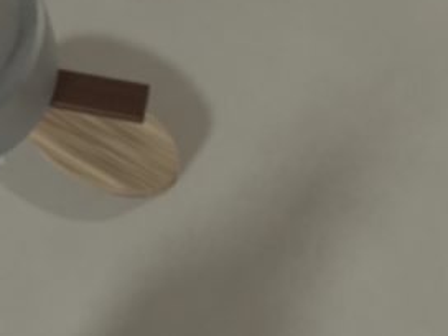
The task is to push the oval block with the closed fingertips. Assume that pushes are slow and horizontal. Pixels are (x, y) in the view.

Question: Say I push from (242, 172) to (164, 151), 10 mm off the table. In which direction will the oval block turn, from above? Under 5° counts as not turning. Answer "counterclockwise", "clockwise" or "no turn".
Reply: no turn
